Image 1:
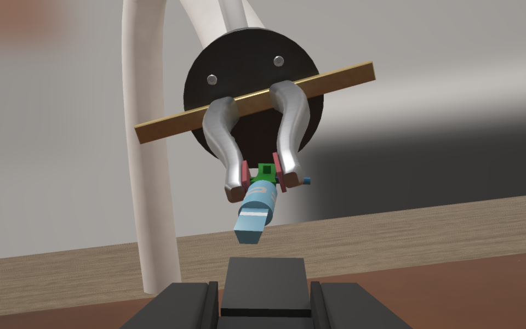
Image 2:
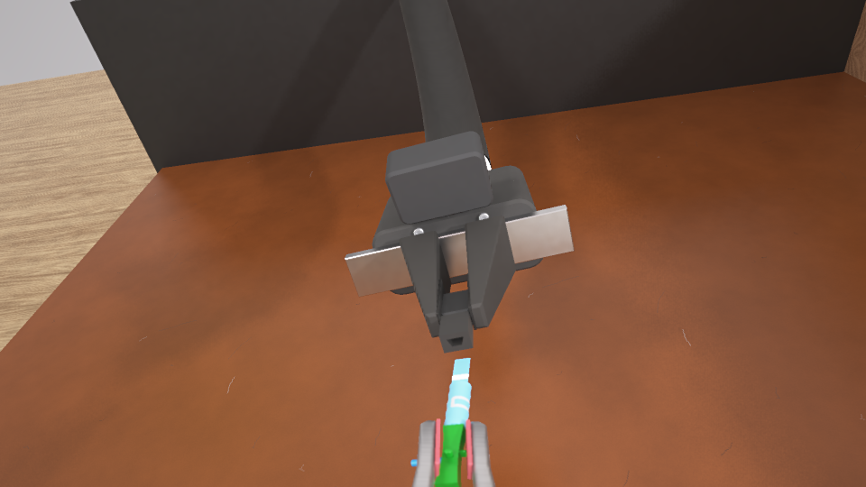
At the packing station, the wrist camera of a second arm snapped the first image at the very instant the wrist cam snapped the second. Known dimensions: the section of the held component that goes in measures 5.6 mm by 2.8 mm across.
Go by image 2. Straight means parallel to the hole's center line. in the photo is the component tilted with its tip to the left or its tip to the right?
right
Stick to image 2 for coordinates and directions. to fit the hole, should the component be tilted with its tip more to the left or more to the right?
left
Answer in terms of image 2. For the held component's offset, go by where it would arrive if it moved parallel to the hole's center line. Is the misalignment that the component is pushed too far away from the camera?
No
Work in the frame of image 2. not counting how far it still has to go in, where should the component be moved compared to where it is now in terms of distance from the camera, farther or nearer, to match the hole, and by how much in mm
farther, 2 mm
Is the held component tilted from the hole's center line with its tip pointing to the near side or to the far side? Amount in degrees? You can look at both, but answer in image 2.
near side, 4°
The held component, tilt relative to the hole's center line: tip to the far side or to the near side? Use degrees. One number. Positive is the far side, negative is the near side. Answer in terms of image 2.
-4
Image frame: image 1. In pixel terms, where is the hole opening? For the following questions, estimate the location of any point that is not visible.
[266, 281]
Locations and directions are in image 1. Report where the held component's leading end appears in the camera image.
[248, 237]
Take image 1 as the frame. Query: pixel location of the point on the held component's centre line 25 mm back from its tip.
[260, 198]
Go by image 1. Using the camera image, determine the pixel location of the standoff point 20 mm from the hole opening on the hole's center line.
[267, 230]
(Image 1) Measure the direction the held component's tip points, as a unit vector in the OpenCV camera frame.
[-0.10, 0.22, -0.97]
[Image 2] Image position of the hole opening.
[455, 342]
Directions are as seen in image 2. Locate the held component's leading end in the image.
[463, 361]
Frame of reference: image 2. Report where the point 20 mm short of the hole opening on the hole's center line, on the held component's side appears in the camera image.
[453, 375]
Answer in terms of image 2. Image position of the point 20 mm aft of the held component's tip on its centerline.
[458, 402]
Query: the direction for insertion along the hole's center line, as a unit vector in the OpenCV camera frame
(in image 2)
[0.07, -0.42, 0.91]
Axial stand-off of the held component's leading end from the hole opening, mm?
14 mm
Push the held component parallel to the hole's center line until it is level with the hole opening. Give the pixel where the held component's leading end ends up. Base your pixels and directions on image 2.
[464, 338]
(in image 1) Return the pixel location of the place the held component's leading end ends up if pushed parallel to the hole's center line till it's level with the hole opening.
[243, 275]
